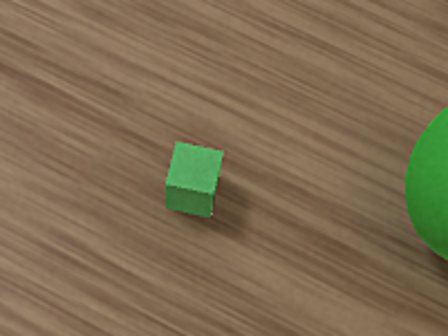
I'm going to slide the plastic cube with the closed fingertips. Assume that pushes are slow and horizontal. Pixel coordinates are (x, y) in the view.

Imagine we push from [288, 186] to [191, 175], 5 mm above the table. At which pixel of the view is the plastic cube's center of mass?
[193, 180]

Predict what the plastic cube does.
It slides, and turns counterclockwise by about 45° (seen from above).
